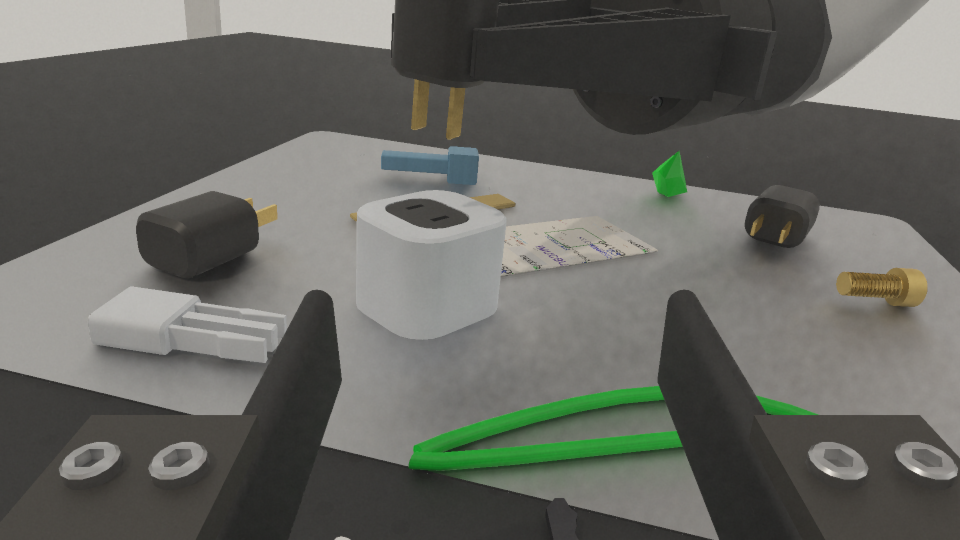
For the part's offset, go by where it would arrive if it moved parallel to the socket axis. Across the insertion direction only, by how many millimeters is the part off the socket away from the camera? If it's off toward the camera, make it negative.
-2.9 mm
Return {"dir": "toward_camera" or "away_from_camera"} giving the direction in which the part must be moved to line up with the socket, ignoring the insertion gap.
{"dir": "away_from_camera"}
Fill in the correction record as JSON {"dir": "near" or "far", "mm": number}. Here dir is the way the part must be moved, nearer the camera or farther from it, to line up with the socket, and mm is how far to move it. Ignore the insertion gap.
{"dir": "far", "mm": 2.9}
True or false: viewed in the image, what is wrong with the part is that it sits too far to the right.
True
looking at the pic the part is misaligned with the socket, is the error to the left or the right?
to the right
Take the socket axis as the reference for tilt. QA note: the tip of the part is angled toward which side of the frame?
Left
